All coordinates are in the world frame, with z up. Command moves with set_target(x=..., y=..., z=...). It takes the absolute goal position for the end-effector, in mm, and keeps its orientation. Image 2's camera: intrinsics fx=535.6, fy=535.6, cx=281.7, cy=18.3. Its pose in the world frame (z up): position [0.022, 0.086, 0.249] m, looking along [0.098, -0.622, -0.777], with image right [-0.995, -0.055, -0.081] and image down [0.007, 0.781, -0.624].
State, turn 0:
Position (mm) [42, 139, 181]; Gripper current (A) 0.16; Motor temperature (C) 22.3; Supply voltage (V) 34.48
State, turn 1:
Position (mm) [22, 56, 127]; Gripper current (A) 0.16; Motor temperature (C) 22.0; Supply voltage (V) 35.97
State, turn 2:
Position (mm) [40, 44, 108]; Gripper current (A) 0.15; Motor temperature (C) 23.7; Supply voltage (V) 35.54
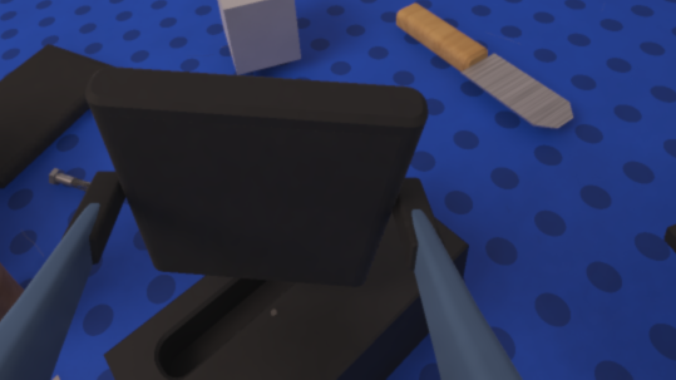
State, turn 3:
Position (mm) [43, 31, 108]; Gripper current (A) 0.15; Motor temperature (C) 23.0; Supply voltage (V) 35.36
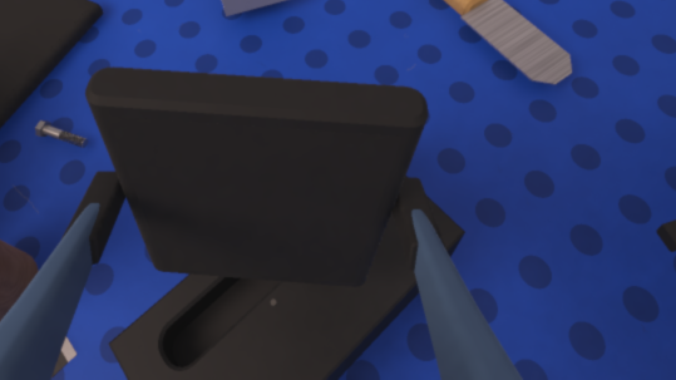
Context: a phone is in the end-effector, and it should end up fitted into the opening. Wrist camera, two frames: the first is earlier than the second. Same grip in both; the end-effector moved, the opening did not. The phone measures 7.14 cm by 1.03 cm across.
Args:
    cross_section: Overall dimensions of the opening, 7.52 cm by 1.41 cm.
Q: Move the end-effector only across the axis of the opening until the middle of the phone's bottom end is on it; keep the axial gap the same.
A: set_target(x=47, y=31, z=108)
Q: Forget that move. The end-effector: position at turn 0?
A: [42, 139, 181]
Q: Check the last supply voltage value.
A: 35.36 V
